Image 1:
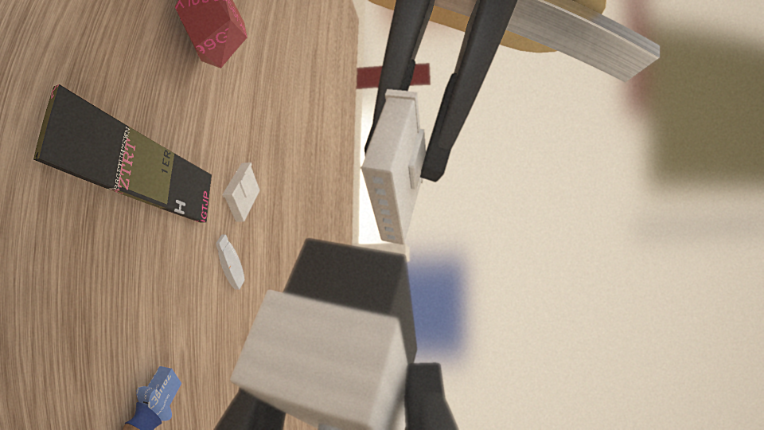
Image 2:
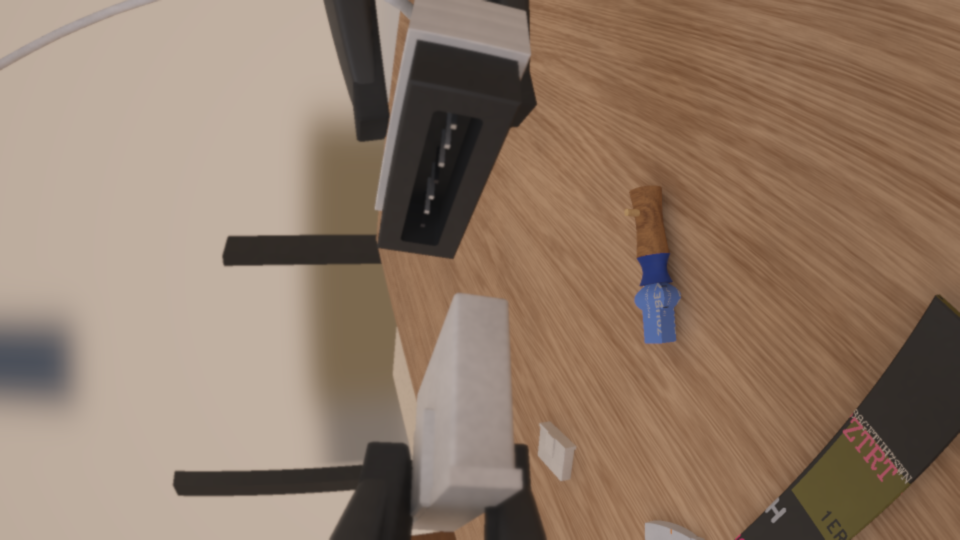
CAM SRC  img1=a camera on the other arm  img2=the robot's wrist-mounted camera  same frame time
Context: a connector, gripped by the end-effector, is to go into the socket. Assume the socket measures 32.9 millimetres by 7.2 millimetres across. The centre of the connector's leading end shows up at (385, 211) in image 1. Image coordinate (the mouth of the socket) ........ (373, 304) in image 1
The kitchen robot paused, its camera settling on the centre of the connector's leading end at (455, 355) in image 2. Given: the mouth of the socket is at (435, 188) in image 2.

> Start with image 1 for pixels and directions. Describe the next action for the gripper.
Swing the connector's tail end 6 degrees farther from the camera, pivoting on its leading end. Shift the connector 3.6 mm right and 6.9 mm closer to the camera. Then push it straight in.

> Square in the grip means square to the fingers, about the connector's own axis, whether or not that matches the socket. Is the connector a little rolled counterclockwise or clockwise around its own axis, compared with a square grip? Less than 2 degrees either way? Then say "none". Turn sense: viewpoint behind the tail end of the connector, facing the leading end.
clockwise
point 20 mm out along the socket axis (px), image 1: (399, 219)
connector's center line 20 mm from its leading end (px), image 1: (405, 147)
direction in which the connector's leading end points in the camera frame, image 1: [-0.26, 0.84, -0.47]
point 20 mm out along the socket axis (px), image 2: (427, 299)
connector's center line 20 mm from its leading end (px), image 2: (452, 490)
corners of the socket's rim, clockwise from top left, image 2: (433, 109), (484, 119), (437, 246), (399, 240)
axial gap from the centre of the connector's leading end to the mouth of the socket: 25.7 mm
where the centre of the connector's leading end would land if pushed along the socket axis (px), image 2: (459, 214)
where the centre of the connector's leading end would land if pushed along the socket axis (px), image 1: (352, 310)

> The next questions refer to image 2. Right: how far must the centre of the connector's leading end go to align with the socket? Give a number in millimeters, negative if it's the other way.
-4.2

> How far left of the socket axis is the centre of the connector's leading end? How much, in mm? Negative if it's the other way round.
-4.2
